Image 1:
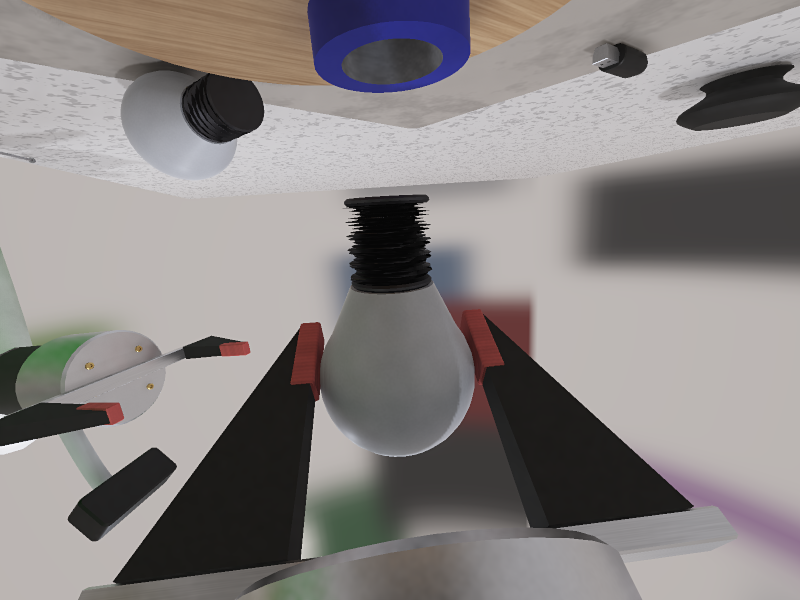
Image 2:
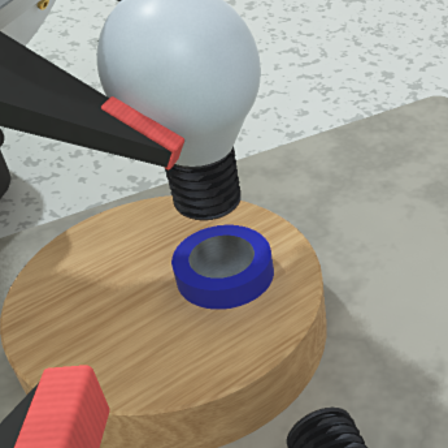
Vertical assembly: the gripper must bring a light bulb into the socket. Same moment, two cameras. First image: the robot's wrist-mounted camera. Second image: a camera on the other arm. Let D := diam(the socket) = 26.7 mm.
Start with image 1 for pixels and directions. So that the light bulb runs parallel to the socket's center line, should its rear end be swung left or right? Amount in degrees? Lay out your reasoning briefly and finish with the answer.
Leading end at x=386, y=197
50 mm back along its center line: x=396, y=353
If it were straight, that would be at x=400, y=355
The difference has a component of 4.1 px left
At about 3.01 px/mm, that's 4.1 / 3.01 = 1.4 mm
Its rear end leans asin(1.4 / 50) = 2° that way, so its leading end points right
Answer: right, 2°
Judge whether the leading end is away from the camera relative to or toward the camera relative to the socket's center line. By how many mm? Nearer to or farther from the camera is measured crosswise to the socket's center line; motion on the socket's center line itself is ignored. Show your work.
Image 1: leading end at x=386, y=197, socket at x=392, y=64
Image 2: leading end at x=208, y=200, socket at x=221, y=256
Let g be the gap along the axis, d the offset away from image 1's camera, and s the offset to the right in image 1
s ≈ -4.7 mm
In image 1 it looks 31.5 mm out along the axis: 0.93 g + 0.36 d + 0.01 s = 31.5
In image 2 it looks -0.8 mm across the axis (right is positive): 0.88 d + 0.48 s = -0.8
Solving: g = 33.3 mm, d = 1.7 mm
Answer: away, 1.7 mm
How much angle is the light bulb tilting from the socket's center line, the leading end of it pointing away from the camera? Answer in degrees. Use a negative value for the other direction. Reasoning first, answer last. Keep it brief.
If it were straight, the light bulb would be seen about 87° from end-on
It's seen about 88° from end-on
Its rear end leans 88 - 87 = 1° away from the camera, so its leading end points toward the camera
Answer: -1
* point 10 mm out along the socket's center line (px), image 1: x=395, y=106
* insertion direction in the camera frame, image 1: [-0.08, -0.97, -0.25]
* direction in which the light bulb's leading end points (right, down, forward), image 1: [-0.05, -0.96, -0.27]
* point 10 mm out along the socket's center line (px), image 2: x=218, y=237
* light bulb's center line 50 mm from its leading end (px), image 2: x=185, y=85
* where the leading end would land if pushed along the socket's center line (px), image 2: x=221, y=264
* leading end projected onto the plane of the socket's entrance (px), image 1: x=375, y=68
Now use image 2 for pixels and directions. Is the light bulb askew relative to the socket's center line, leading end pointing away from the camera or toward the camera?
away
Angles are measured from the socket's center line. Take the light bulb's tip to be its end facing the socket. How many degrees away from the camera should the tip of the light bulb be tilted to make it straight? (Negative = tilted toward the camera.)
-2°
